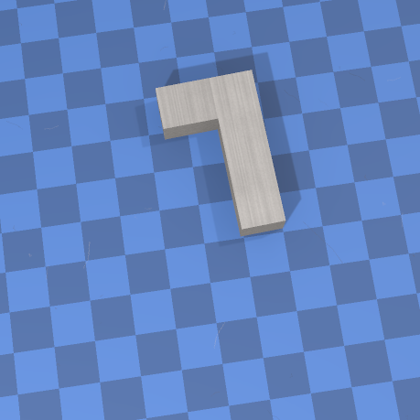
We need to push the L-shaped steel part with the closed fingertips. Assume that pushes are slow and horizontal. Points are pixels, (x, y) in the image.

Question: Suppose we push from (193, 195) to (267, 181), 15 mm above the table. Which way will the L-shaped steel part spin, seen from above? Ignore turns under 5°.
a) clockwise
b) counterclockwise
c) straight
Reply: b
